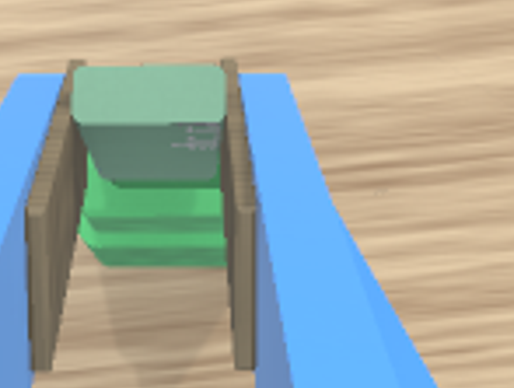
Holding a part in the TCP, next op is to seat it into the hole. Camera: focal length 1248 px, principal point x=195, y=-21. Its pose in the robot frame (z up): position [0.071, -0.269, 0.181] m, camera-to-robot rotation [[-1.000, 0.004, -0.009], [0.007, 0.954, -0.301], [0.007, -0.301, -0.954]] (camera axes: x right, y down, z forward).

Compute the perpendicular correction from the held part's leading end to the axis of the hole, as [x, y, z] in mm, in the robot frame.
[-2.2, -0.2, 0.0]
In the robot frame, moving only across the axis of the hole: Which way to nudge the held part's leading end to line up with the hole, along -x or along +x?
-x
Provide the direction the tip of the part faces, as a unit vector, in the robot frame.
[0.00, 0.00, -1.00]
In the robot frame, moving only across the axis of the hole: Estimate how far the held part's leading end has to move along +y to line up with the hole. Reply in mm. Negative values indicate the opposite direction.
0
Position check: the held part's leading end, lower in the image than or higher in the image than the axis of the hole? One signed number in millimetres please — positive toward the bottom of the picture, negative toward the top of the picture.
0
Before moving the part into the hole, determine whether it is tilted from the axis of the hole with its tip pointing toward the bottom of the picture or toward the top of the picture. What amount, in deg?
0 degrees
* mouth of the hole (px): x=175, y=157
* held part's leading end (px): x=157, y=156
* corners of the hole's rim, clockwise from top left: x=108, y=127, x=241, y=126, x=242, y=188, x=108, y=188
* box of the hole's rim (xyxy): [108, 126, 242, 188]
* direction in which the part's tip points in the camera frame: [-0.01, 0.30, 0.95]
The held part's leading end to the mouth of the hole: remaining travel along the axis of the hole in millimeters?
Can't tell exactly from nearly end-on: probably 0 to 9 mm. A side view would help.
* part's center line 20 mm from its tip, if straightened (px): x=153, y=126
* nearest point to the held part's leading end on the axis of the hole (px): x=175, y=154
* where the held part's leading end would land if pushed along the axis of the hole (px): x=157, y=159
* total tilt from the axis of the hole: 0 degrees
